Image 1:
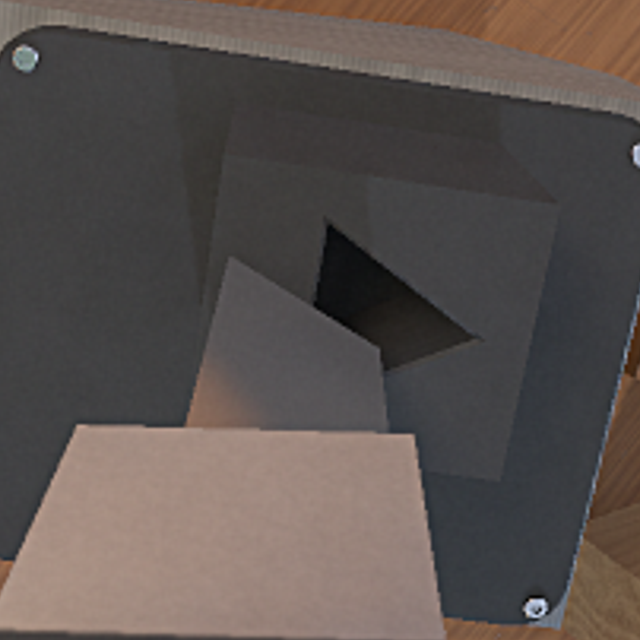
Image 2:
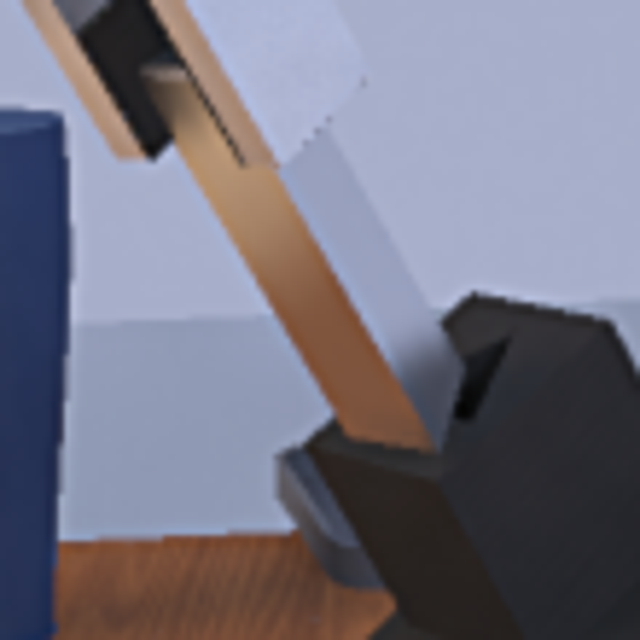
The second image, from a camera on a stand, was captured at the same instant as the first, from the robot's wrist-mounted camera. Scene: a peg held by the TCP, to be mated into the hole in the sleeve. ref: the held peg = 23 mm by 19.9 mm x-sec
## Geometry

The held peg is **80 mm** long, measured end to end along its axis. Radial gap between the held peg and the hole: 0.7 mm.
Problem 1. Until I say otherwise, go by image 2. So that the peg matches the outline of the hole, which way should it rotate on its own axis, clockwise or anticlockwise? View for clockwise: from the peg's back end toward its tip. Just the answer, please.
Clockwise

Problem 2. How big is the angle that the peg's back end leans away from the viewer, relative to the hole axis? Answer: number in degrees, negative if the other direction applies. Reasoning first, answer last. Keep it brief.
If it were straight, the peg would be seen about 62° from end-on
It's seen about 59° from end-on
Its back end leans 62 - 59 = 3° toward the viewer, so its tip points away from the viewer
Answer: -3

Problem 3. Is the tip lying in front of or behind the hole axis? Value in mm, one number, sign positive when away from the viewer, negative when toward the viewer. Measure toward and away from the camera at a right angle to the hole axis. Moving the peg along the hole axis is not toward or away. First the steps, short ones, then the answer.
Image 2: tip at (420, 424), hole at (455, 382)
Image 1: tip at (277, 339), hole at (367, 324)
Let g be the gap along the axis, d the offset away from image 2's camera, and s the offset to the right in image 2
s ≈ -8.5 mm
In image 2 it looks -3.3 mm out along the axis: 0.89 g + 0.47 d = -3.3
In image 1 it looks -0.5 mm out along the axis: 0.34 g - 0.63 d + 0.69 s = -0.5
Solving: g = 0.6 mm, d = -8.2 mm
Answer: -8.2

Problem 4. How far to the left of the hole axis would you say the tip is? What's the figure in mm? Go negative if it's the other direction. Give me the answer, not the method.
8.5
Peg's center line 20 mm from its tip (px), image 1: (270, 405)
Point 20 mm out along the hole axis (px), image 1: (379, 383)
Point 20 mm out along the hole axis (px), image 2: (403, 290)
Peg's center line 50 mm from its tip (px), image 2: (286, 193)
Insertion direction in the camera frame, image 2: [0.44, 0.79, 0.43]
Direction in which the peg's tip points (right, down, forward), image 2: [0.44, 0.76, 0.47]
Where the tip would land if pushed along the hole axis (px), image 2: (422, 427)
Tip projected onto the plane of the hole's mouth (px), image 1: (277, 337)

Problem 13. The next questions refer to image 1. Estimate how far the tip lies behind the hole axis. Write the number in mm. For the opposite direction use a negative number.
0.6

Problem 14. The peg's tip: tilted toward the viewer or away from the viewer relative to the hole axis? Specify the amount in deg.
Toward, 2°

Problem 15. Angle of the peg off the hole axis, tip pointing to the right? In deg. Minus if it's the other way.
2

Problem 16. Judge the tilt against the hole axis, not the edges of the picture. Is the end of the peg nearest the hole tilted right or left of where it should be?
right
